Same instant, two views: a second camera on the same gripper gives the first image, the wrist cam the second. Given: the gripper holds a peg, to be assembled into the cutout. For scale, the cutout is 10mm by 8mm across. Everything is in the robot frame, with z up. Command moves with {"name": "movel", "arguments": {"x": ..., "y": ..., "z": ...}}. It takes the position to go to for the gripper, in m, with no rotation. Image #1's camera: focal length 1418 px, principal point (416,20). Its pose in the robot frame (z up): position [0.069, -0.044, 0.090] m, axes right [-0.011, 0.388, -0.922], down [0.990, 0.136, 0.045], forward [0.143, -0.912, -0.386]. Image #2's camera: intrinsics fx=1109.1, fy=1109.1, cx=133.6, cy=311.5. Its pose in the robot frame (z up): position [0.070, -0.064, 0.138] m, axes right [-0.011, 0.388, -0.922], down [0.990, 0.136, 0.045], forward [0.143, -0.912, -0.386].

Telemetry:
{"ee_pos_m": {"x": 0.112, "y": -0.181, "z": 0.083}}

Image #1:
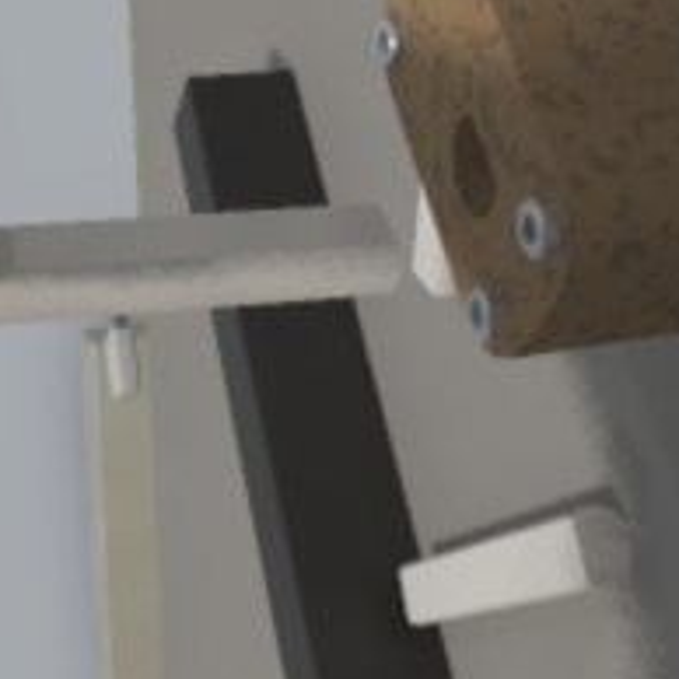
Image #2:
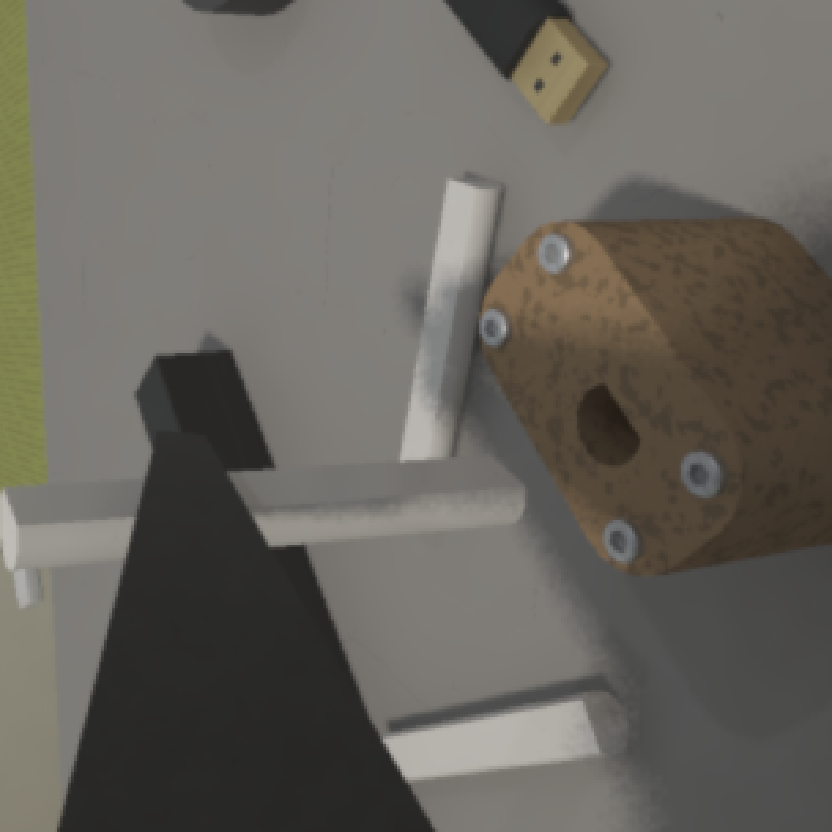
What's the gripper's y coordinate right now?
-0.181
